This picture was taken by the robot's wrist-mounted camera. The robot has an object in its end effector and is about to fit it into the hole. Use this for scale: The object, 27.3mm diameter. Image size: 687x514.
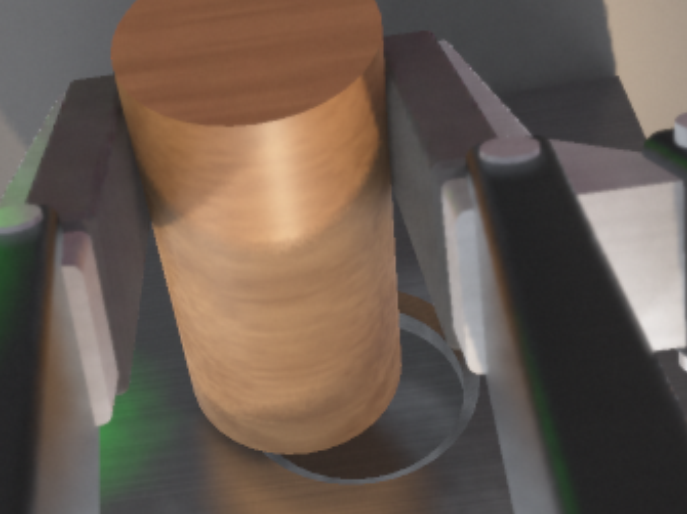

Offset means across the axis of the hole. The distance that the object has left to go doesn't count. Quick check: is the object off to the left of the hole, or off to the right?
It's off to the left.
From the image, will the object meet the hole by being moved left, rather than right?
No
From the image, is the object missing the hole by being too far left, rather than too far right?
Yes
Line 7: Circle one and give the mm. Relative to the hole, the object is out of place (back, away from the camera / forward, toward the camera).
Back, away from the camera, 2.5 mm
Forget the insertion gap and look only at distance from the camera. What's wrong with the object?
Too far from the camera.
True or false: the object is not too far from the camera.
False
